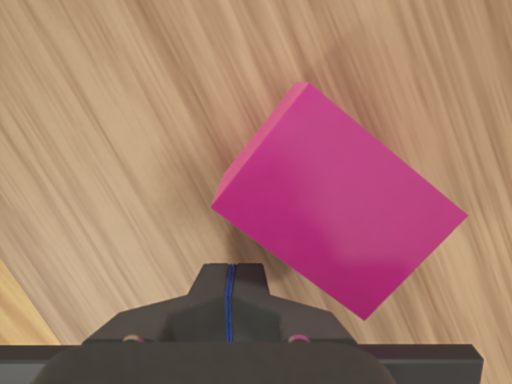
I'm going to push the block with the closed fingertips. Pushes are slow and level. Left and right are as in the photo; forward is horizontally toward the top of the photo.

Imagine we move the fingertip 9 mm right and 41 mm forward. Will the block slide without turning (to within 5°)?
No

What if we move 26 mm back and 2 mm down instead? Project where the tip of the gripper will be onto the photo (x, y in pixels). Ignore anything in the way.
(235, 351)
